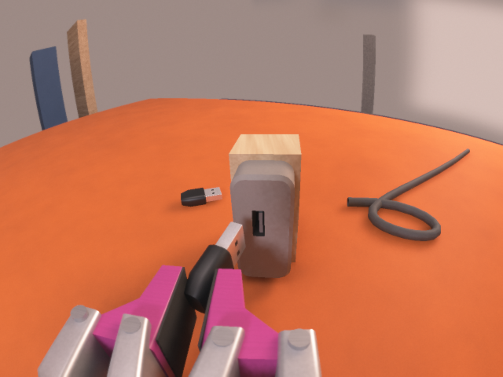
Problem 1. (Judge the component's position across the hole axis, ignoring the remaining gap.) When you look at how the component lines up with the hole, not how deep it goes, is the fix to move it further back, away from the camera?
Yes
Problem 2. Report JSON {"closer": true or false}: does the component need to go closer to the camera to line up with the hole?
{"closer": false}
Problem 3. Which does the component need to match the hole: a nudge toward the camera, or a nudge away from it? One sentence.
It needs a nudge away from the camera.
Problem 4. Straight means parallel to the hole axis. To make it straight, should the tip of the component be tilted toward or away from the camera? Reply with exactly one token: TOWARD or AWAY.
AWAY
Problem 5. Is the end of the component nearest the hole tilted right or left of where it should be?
right
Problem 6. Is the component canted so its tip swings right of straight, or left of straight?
Right
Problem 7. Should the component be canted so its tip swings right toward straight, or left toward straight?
Left
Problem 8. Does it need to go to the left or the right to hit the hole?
right
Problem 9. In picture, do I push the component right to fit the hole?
Yes
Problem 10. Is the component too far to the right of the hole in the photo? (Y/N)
N
